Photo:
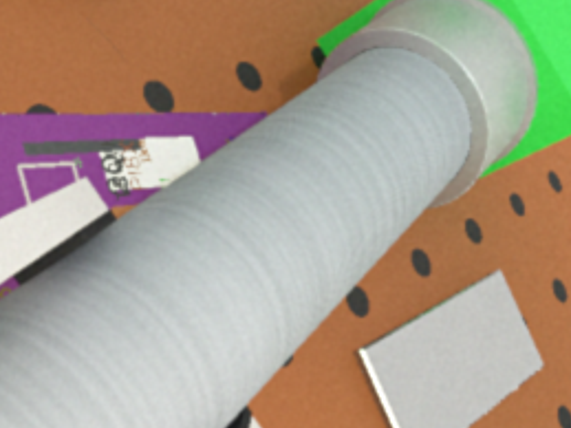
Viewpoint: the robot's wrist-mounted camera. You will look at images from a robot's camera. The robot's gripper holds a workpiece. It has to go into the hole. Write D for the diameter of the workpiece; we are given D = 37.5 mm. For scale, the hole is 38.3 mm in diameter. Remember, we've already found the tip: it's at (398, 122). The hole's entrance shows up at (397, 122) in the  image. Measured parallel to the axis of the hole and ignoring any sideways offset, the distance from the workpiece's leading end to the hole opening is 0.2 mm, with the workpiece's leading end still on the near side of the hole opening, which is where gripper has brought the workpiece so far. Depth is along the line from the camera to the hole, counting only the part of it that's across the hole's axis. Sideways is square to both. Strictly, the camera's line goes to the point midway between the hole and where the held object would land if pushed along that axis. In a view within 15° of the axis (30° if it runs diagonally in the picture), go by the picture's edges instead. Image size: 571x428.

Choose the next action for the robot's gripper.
It's lined up and straight, so push it straight in.
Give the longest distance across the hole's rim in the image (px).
158 px
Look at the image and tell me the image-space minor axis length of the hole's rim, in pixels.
132 px
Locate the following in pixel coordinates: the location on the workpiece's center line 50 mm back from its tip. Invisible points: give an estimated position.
(291, 214)
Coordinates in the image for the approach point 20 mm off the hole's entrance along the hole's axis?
(359, 155)
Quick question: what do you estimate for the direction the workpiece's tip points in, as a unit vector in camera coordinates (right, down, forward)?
[0.47, -0.43, 0.77]
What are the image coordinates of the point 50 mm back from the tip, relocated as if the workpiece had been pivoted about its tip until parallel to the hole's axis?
(291, 214)
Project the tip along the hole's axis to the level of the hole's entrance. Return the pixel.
(398, 122)
